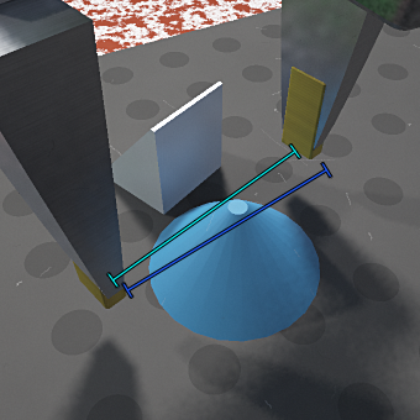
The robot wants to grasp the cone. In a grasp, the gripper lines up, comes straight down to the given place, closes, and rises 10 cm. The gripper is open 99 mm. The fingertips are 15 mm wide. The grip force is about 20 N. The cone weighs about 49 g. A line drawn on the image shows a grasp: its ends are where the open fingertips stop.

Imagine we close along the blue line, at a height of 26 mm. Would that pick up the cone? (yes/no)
no
